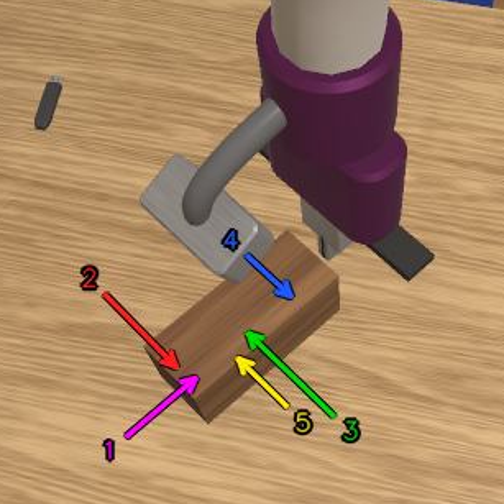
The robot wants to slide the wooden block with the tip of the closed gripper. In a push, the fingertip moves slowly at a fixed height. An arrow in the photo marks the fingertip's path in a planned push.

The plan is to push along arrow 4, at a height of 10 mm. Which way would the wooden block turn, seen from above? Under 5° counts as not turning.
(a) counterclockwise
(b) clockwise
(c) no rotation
b
